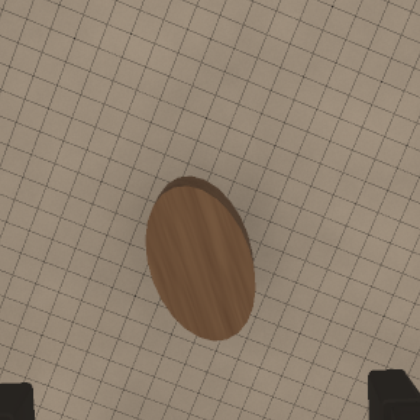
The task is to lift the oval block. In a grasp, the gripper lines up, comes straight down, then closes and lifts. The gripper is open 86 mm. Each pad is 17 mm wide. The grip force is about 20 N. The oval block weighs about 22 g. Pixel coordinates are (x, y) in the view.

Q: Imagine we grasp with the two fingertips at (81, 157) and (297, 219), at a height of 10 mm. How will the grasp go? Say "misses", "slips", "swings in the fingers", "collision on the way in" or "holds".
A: slips
